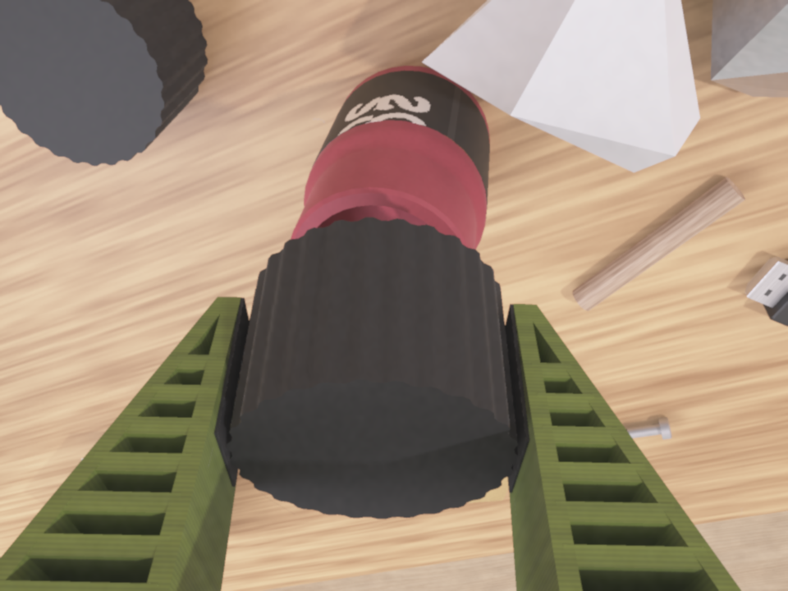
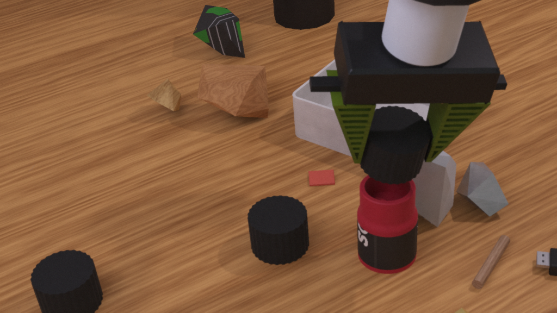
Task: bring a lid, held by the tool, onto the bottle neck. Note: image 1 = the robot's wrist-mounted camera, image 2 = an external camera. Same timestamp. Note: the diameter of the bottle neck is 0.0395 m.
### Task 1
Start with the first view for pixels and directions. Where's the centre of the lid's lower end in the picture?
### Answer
(378,306)
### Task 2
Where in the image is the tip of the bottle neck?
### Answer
(378,272)
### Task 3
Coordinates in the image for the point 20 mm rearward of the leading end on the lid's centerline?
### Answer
(375,399)
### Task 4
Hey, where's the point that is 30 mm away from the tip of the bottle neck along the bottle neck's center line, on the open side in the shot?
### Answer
(354,369)
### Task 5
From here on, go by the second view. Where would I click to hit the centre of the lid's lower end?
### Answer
(389,159)
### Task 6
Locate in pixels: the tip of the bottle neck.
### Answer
(387,186)
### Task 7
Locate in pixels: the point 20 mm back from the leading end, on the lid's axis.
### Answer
(394,140)
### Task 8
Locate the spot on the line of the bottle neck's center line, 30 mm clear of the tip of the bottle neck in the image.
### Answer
(387,152)
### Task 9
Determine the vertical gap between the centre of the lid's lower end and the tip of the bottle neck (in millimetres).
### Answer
19
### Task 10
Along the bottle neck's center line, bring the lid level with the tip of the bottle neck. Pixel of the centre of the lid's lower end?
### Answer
(389,180)
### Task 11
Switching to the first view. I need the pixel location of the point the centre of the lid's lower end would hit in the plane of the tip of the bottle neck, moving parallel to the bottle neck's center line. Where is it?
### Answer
(391,251)
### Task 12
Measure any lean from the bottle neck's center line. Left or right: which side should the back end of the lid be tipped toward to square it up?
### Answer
Left
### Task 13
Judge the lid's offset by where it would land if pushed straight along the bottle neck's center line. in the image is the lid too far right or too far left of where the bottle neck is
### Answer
too far right
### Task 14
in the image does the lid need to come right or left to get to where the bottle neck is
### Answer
left
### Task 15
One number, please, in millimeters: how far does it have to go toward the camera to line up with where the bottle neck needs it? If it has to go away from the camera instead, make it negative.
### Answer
-6 mm
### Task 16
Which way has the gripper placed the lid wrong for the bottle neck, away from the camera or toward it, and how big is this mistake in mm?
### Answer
Toward the camera, 6 mm.
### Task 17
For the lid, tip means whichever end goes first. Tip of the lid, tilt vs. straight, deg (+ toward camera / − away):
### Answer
11°
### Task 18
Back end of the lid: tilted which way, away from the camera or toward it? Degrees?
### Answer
Away from the camera, 11°
